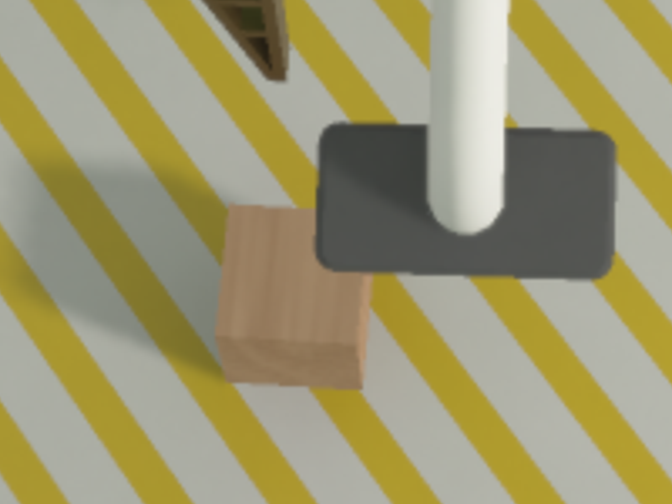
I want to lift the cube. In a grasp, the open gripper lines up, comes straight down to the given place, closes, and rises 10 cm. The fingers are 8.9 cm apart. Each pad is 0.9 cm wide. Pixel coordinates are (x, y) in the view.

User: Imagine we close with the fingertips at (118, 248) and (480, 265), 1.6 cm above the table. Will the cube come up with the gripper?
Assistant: Yes.
